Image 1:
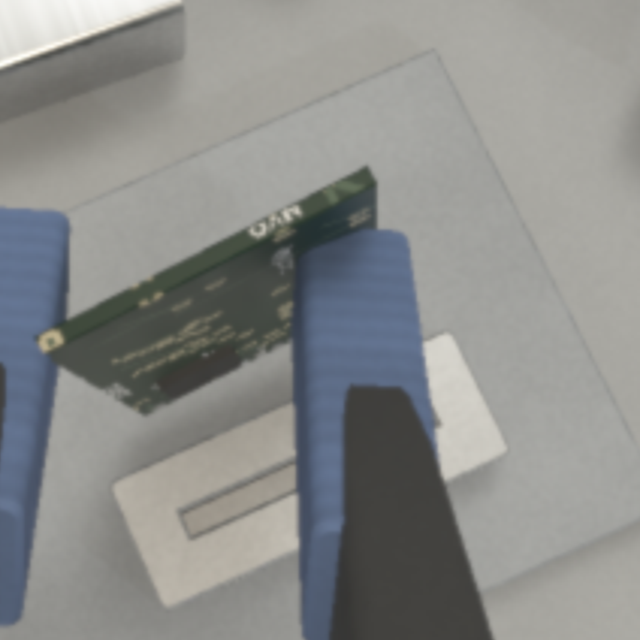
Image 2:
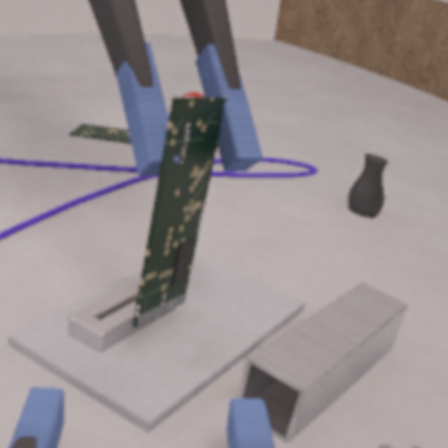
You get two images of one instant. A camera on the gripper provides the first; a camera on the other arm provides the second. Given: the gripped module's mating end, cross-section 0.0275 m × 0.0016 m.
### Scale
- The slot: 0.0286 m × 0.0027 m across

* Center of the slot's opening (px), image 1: [309, 467]
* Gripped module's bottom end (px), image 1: [256, 351]
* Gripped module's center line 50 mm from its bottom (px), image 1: [223, 293]
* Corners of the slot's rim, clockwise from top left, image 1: [181, 511], [425, 400], [436, 424], [191, 535]
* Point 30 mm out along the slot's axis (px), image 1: [329, 440]
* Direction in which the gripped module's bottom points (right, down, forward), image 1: [0.13, 0.20, 0.97]
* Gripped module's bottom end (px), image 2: [159, 314]
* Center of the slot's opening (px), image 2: [126, 301]
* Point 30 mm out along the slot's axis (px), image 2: [135, 217]
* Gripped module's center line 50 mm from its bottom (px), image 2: [189, 161]
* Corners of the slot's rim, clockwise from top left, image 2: [93, 316], [150, 285], [156, 288], [100, 319]
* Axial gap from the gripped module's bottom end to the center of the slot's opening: 2 mm
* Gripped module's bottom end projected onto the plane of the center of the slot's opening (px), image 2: [158, 318]
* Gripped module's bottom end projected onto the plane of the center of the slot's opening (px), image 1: [255, 353]

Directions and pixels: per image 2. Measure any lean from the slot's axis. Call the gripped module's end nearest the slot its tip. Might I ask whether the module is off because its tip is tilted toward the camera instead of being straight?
Yes

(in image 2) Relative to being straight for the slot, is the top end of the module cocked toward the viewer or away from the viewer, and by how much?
Away from the viewer, 4.8°

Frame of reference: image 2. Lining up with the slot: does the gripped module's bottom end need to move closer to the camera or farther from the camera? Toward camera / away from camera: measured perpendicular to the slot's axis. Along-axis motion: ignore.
Farther

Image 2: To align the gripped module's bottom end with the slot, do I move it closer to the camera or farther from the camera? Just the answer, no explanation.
Farther

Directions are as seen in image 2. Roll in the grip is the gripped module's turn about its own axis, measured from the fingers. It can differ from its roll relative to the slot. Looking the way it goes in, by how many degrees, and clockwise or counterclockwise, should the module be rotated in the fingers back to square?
It should be rotated 30.1° clockwise back to square.

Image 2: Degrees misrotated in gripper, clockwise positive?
-30.1°

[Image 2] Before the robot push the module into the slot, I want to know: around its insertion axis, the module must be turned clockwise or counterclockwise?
Clockwise

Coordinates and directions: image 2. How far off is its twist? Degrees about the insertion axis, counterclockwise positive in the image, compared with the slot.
+2.3

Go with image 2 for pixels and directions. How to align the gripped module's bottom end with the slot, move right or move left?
Left

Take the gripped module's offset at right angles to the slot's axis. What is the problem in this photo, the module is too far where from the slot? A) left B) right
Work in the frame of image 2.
B

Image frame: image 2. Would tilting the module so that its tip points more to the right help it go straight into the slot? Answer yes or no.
yes

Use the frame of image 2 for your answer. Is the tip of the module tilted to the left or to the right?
The tip is tilted to the left.

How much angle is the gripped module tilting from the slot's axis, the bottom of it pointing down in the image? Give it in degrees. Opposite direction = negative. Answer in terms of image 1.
-2.4

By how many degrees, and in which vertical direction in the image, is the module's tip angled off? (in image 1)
2.4° up

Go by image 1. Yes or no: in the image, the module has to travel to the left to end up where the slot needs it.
No

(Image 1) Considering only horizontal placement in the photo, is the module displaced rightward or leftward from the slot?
It's displaced leftward.

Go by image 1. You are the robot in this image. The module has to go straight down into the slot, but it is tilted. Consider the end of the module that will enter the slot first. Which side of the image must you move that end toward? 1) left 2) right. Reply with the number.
1

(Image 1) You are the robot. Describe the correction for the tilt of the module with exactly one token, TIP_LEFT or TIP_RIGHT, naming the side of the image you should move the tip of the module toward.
TIP_LEFT
